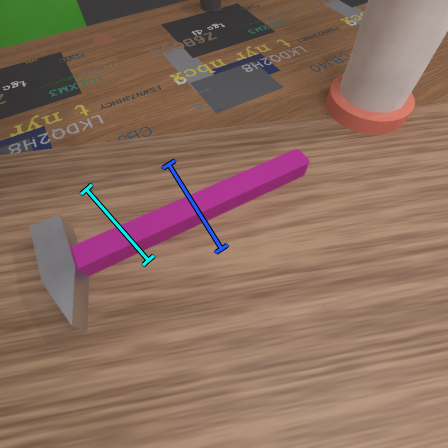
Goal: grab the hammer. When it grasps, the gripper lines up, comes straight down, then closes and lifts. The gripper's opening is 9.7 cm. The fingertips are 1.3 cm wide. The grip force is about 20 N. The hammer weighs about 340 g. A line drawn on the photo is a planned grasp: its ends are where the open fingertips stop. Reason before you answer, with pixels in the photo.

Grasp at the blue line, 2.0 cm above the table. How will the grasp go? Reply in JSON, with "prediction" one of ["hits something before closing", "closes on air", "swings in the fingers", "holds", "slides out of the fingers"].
Open fingertips: (168, 164) and (221, 248)
Way in: clear.
Between the pads: nothing. They close 0.3 cm short of it.
Answer: {"prediction": "closes on air"}
